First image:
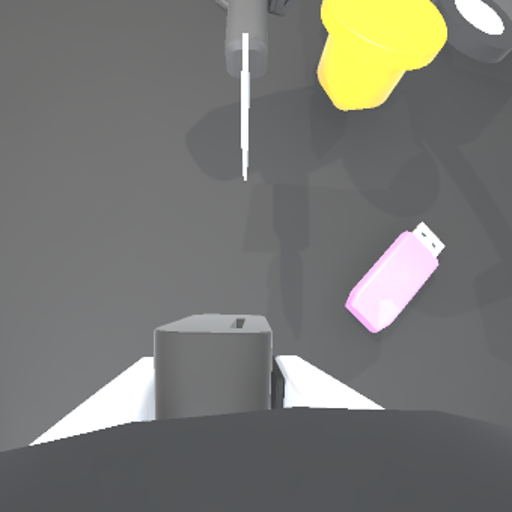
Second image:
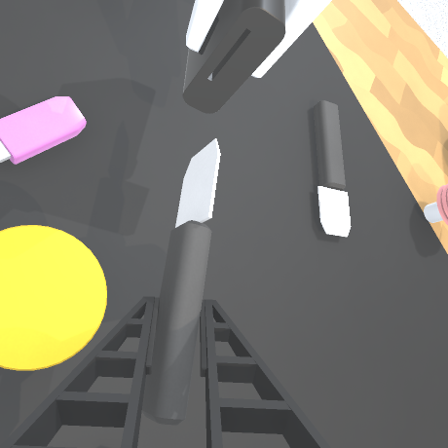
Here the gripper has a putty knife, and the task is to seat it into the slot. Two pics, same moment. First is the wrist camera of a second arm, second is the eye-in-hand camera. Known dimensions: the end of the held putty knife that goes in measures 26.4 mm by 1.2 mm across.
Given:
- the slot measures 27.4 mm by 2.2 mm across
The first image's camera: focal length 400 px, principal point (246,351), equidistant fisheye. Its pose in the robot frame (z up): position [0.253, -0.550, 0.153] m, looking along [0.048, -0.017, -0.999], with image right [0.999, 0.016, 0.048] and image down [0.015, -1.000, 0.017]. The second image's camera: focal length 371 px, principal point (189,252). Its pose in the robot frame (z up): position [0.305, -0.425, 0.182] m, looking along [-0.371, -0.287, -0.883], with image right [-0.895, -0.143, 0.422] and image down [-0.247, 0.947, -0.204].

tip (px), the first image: (244,165)
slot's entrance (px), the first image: (238,322)
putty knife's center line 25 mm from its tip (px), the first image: (246,86)
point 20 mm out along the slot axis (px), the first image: (240,224)
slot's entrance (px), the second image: (227,56)
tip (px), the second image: (203,149)
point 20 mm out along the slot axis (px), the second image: (225,93)
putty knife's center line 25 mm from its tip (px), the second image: (194,207)
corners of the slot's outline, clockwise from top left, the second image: (246,28), (251,31), (211,81), (207,78)
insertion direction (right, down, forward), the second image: [0.09, -0.91, 0.40]
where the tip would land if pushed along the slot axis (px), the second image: (209,79)
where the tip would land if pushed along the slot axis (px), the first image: (240,318)
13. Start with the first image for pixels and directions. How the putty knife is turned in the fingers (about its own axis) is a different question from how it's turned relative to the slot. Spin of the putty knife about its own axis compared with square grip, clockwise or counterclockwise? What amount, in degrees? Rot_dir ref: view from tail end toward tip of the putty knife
26.8° clockwise
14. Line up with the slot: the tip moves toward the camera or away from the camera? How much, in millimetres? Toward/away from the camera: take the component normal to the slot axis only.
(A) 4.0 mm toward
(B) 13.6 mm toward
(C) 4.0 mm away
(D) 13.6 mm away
B
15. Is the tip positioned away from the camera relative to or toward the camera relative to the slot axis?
away
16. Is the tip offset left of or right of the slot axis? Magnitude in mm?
0.4 mm right
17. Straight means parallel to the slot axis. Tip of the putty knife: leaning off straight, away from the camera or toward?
Toward
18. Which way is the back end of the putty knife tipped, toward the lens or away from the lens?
Away from the lens
